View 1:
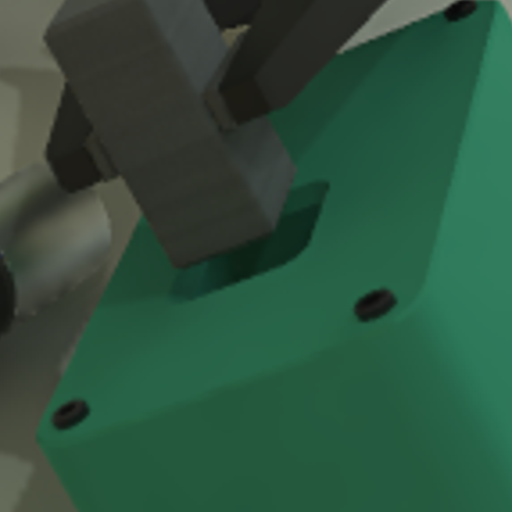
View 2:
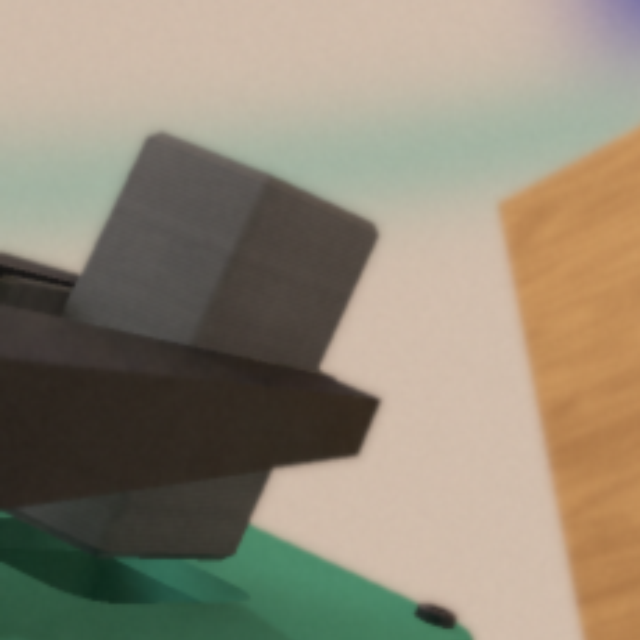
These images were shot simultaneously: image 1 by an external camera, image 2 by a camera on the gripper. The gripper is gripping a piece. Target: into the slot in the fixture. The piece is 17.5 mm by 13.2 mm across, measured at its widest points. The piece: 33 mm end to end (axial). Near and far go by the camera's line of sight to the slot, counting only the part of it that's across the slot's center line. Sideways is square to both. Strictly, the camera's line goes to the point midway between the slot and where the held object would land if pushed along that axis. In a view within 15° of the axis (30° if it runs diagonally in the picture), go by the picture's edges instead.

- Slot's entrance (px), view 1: [248, 241]
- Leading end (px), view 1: [239, 223]
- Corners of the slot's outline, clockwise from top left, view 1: [209, 227], [316, 186], [290, 256], [178, 298]
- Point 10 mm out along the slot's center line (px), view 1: [208, 169]
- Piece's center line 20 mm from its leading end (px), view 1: [157, 79]
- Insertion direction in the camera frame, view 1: [0.50, 0.85, 0.14]
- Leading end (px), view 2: [108, 533]
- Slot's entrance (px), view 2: [97, 559]
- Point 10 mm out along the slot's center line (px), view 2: [149, 448]
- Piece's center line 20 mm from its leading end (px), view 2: [210, 314]
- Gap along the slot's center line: 2.4 mm
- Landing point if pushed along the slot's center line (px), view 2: [96, 559]
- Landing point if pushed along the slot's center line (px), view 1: [248, 240]
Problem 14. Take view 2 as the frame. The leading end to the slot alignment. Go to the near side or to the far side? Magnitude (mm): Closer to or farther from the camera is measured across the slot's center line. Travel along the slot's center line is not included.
0.1 mm to the far side
